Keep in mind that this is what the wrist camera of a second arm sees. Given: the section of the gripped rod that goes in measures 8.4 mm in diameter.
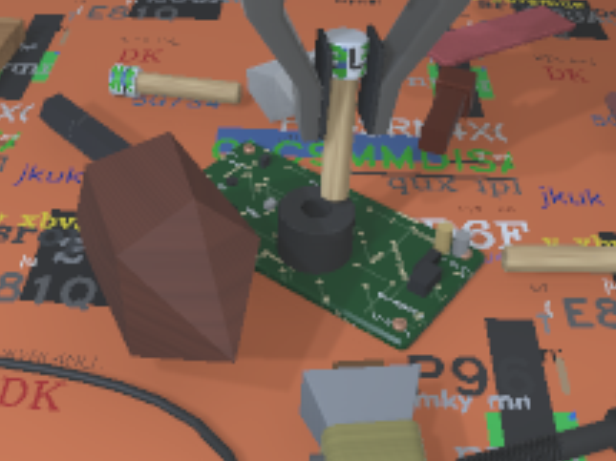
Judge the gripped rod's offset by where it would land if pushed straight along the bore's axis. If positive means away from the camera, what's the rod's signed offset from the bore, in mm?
+4 mm
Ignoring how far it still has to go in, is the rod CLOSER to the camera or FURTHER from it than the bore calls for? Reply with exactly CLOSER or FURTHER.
FURTHER
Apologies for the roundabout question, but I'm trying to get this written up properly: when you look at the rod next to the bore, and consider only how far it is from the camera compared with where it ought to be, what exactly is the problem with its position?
It's too far from the camera
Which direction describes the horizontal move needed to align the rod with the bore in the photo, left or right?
Left
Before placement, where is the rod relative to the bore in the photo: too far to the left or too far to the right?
It's too far to the right.
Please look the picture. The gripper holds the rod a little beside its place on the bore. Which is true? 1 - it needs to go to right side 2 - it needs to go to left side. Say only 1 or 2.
2
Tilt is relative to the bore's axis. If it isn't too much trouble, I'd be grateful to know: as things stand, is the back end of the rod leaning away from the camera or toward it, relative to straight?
Away
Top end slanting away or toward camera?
away
